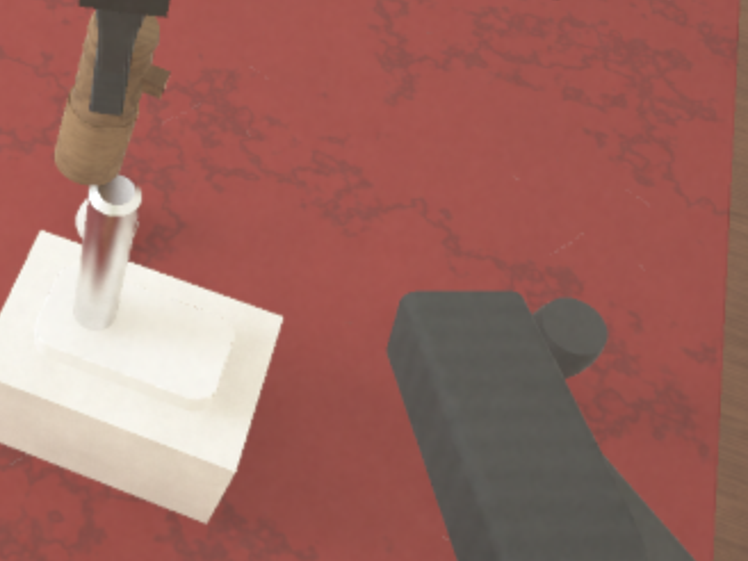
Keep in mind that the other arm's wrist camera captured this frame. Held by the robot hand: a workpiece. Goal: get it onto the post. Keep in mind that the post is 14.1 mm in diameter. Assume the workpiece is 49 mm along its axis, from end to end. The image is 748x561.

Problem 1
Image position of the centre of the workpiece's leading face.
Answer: (87, 160)
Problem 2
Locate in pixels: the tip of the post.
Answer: (116, 189)
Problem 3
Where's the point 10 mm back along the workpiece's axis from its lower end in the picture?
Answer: (94, 135)
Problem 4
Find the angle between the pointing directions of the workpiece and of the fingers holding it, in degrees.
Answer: 7
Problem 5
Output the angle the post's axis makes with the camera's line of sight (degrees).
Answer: 36
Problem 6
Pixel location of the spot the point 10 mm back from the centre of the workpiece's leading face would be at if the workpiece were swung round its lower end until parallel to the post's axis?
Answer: (90, 137)
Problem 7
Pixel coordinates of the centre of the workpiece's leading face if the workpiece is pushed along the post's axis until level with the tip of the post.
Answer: (87, 163)
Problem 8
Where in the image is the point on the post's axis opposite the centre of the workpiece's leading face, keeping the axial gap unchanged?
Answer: (116, 187)
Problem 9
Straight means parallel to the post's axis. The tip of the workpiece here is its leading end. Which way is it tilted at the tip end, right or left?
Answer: left
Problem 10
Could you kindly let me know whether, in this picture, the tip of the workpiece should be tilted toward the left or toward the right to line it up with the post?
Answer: The tip should be tilted toward the right.
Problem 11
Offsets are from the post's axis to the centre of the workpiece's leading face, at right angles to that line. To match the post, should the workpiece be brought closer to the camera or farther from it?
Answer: Closer
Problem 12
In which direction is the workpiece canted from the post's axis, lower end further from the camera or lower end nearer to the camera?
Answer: Nearer
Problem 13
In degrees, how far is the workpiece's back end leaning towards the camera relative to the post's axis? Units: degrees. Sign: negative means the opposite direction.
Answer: -5
